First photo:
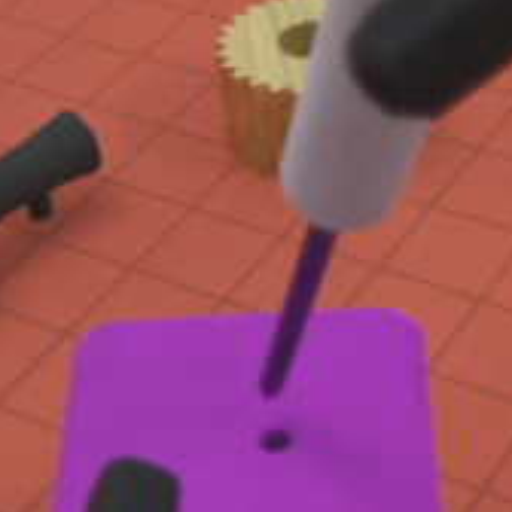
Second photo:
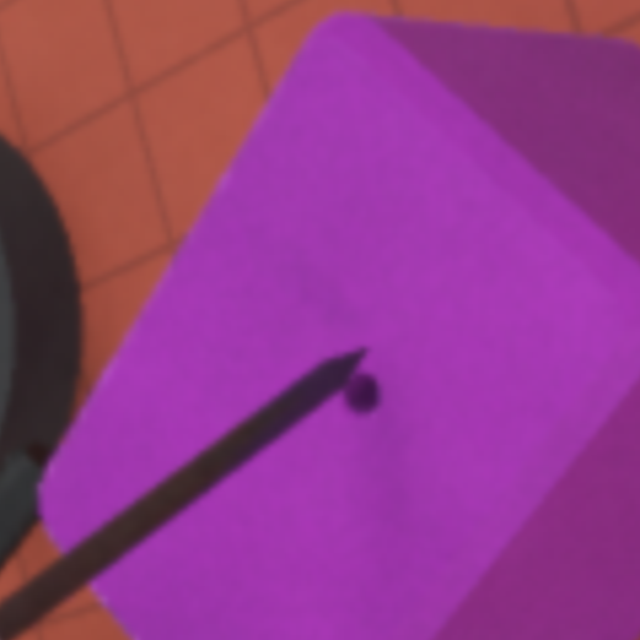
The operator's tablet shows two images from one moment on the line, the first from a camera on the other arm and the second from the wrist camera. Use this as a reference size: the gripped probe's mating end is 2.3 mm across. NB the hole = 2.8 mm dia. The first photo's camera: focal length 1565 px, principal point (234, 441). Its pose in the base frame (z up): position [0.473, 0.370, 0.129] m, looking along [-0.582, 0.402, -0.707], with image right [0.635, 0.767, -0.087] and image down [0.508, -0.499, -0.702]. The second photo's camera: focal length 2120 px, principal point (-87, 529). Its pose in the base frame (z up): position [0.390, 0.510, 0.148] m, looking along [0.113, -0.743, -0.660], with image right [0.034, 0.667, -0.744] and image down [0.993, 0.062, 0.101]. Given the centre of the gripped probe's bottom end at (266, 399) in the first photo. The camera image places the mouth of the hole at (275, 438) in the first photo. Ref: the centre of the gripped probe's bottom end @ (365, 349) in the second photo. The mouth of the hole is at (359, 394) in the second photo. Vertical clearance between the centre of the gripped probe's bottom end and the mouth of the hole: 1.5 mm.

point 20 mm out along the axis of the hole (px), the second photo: (153, 415)
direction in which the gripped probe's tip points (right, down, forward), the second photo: [0.72, -0.51, 0.47]
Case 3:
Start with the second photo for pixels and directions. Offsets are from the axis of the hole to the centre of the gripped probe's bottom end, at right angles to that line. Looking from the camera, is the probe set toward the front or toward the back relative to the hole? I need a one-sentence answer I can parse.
It is set toward the front.
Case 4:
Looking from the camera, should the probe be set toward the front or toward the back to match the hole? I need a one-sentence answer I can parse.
It should be set toward the back.
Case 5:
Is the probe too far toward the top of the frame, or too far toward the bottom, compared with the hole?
Too far toward the top
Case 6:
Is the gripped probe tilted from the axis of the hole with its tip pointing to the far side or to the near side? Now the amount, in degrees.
near side, 9 degrees
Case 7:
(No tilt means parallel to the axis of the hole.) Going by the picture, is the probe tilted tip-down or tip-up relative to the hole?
tip-up
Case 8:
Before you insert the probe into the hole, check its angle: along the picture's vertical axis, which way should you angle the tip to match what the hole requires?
Down
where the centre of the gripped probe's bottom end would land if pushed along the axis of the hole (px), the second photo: (380, 348)
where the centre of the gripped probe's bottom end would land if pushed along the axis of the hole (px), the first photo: (267, 411)
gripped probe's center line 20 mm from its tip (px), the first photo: (301, 295)
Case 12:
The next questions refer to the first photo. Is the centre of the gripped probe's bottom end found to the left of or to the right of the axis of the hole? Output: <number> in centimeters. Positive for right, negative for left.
-0.05
